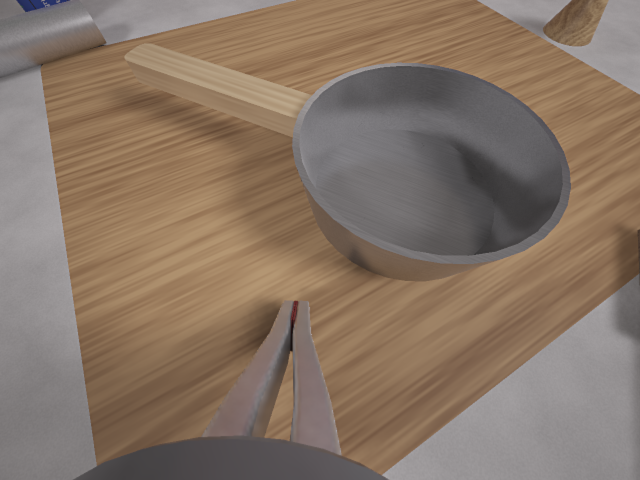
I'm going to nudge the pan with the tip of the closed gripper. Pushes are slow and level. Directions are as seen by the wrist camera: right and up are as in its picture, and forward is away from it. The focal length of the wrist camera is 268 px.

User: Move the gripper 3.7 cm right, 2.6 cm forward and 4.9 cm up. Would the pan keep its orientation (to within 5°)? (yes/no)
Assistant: yes

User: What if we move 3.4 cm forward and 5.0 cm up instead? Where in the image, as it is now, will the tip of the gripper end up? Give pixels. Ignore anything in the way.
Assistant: [301, 216]
